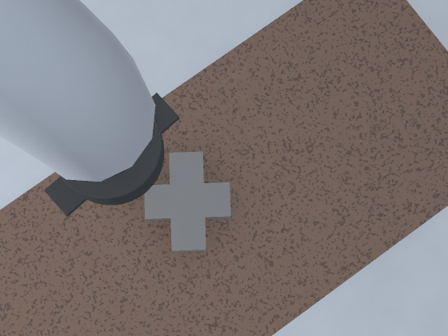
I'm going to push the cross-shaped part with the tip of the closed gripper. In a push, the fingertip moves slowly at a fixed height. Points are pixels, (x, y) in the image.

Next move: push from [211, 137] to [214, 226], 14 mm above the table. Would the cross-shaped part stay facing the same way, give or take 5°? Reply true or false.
false
